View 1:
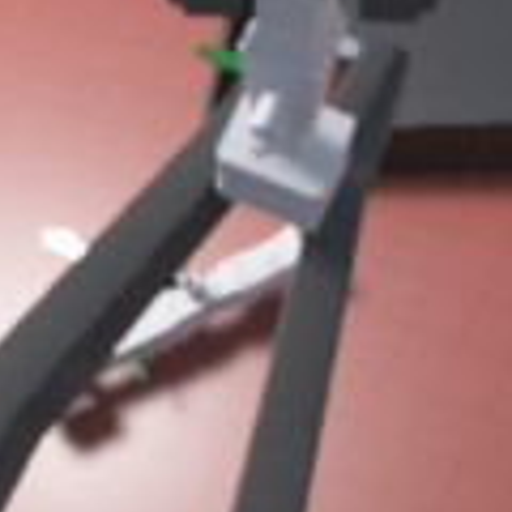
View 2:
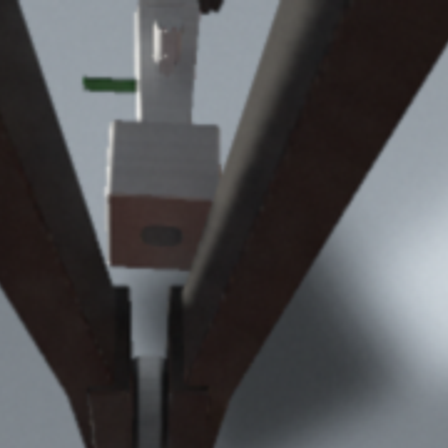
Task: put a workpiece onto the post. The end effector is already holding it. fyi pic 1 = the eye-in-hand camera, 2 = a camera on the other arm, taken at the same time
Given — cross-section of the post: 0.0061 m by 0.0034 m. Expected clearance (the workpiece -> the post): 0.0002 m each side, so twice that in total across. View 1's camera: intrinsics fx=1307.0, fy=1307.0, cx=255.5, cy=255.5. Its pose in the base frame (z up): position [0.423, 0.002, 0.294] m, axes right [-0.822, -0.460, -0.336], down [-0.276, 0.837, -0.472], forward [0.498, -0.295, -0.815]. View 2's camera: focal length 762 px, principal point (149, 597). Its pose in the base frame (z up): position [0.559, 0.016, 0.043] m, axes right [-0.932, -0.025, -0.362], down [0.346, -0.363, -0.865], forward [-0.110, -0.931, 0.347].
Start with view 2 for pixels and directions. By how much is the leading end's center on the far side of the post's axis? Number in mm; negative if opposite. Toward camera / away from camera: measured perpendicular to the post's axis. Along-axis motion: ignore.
-27
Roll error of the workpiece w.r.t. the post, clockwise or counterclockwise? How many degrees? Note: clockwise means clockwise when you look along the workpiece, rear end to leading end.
Counterclockwise, 2°
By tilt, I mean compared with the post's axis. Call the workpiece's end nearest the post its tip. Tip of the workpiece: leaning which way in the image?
Left
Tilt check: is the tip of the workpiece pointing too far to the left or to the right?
left
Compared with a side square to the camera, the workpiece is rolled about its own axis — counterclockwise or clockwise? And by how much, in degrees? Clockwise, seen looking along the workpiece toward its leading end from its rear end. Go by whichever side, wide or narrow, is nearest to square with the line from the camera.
Counterclockwise, 1°
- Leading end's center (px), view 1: (282, 176)
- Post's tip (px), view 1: (341, 44)
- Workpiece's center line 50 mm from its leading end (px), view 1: (294, 19)
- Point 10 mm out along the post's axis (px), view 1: (344, 13)
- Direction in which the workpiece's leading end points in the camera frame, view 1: [-0.01, 0.33, 0.94]
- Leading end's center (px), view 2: (161, 236)
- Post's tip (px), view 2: (149, 361)
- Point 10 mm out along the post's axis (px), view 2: (149, 317)
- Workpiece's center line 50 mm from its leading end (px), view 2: (167, 18)
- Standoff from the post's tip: 2 mm
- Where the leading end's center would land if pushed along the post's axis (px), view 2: (161, 246)
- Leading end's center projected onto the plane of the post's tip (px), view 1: (282, 181)
